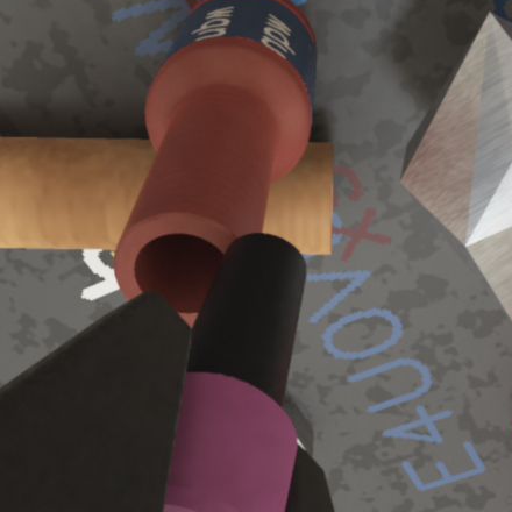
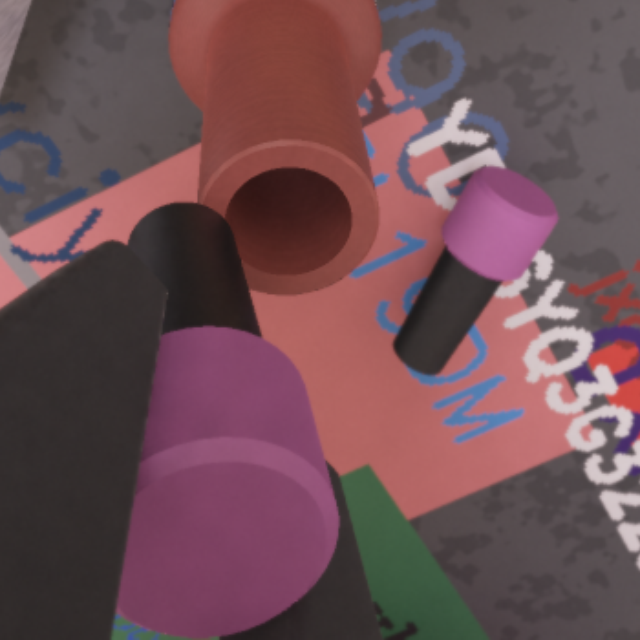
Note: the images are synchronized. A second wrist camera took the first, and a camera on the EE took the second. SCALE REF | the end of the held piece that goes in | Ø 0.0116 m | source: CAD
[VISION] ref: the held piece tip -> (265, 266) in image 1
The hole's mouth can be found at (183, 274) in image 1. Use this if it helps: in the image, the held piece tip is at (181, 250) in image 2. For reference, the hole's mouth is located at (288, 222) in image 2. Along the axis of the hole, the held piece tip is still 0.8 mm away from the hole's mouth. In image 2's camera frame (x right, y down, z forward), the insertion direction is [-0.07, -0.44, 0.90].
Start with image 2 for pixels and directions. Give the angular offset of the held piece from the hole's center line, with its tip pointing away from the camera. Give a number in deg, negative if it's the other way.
4

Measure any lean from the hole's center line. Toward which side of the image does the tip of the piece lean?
Left

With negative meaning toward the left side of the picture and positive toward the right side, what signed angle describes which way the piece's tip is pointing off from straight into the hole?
-6°

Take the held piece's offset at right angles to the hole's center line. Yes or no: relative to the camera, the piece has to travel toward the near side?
Yes

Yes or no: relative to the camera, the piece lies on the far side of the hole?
Yes

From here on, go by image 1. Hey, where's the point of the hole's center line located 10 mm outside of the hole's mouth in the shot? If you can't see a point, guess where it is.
(167, 327)

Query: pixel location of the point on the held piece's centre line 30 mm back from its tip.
(200, 476)

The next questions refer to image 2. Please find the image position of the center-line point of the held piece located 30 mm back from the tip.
(205, 466)

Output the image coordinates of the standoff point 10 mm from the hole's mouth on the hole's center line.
(292, 285)

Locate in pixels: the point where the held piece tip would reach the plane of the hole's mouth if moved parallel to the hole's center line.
(181, 245)

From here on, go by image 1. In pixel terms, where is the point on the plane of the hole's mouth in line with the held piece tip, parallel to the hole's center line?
(265, 262)

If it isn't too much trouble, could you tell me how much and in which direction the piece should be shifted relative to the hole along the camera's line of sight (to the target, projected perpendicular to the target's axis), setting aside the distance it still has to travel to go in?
4.3 mm away from the camera

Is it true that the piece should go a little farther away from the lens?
Yes
